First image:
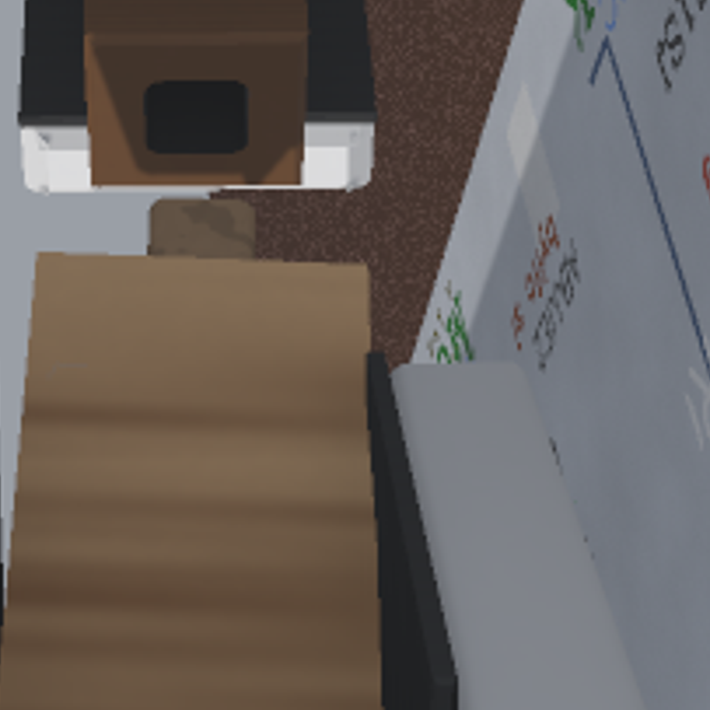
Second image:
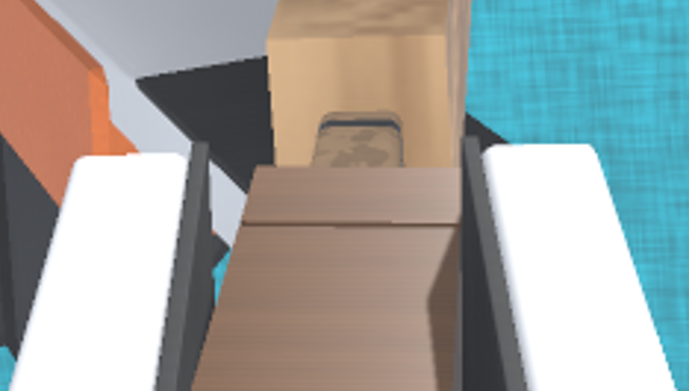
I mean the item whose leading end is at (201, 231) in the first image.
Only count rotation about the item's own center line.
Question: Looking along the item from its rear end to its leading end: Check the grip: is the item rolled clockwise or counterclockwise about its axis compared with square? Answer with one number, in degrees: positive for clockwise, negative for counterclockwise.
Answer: 2

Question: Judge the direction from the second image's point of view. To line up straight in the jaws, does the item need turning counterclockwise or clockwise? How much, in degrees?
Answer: 2 degrees clockwise

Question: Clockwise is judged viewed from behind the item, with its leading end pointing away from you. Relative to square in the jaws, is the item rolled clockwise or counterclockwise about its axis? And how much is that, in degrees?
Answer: 2 degrees clockwise
